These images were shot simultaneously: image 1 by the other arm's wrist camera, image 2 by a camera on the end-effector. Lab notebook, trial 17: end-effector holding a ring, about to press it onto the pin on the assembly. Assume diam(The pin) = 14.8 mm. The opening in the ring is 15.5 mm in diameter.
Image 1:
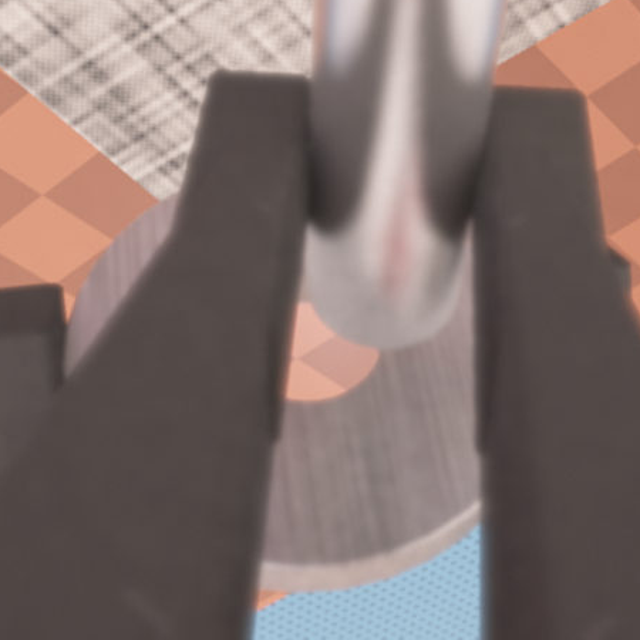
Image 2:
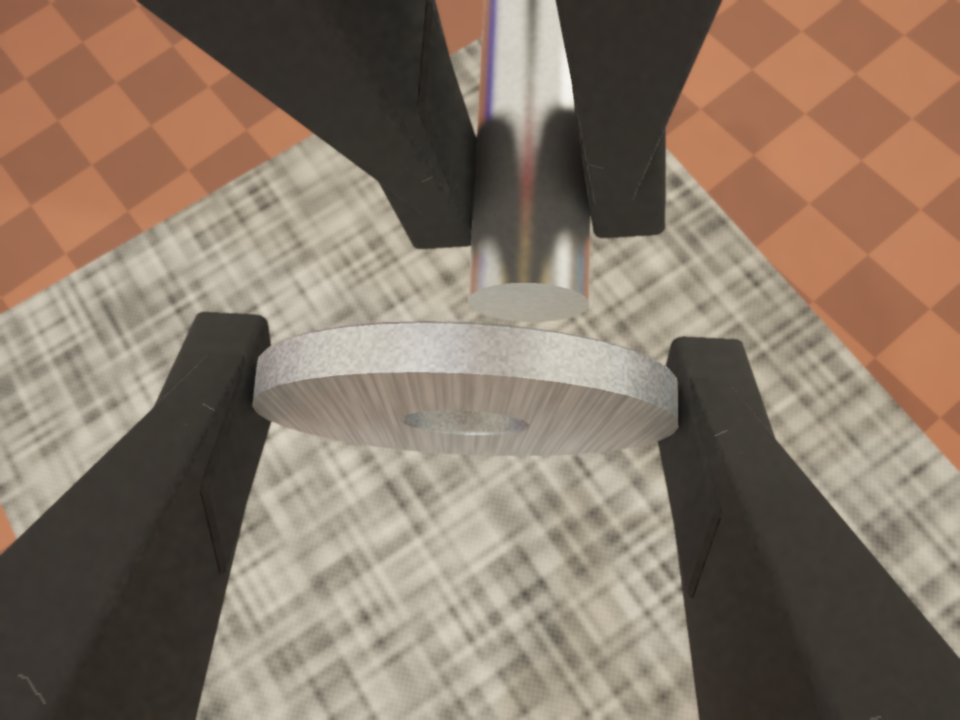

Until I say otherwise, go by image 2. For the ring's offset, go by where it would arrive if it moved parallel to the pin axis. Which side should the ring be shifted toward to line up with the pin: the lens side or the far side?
the lens side
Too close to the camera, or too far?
Too far.
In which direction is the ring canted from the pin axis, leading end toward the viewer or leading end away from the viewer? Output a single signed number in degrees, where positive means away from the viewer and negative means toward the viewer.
0
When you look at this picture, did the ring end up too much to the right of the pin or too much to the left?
left
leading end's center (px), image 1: (308, 335)
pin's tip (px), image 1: (382, 284)
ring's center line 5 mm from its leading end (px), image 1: (307, 362)
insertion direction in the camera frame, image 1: [0.06, -0.70, -0.72]
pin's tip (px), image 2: (528, 303)
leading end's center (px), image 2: (467, 382)
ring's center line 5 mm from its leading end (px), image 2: (465, 423)
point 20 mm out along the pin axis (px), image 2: (523, 466)
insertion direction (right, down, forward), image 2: [0.05, -0.96, 0.26]
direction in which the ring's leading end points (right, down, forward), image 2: [0.05, -0.96, 0.26]
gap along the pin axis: 9.9 mm
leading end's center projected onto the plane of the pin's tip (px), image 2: (471, 305)
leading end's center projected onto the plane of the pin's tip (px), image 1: (309, 277)
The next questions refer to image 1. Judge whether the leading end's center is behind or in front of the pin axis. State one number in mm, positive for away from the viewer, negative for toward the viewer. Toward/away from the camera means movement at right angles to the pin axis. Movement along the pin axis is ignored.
0.4
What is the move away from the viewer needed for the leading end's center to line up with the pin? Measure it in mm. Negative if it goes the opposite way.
-0.4
